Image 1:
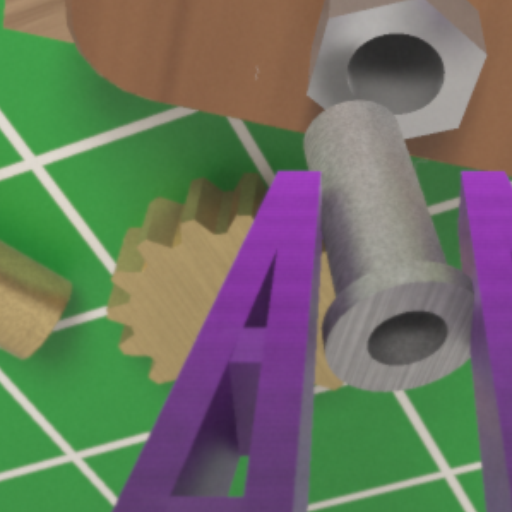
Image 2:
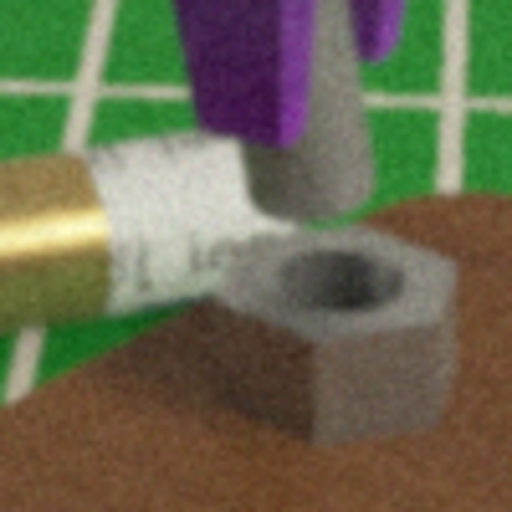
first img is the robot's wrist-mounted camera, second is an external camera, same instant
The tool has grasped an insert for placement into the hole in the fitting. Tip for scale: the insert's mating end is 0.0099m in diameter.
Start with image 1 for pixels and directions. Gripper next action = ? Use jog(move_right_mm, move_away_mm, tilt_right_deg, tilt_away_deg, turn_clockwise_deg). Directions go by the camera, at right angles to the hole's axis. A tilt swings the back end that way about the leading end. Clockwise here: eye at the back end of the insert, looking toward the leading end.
jog(4.5, -4.3, -11, -3, 0)
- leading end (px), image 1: (352, 138)
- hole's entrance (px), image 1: (395, 75)
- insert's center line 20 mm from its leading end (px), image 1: (395, 294)
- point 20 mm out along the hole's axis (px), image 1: (401, 206)
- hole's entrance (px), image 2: (337, 281)
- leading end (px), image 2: (310, 185)
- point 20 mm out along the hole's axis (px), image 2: (339, 41)
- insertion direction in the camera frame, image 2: [0.04, 0.94, 0.35]
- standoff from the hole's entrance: 5.1 mm
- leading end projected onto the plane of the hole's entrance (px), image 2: (310, 244)
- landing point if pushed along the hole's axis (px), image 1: (352, 109)
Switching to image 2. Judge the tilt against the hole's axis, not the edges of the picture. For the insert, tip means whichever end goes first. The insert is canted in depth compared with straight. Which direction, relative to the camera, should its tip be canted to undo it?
Toward the camera
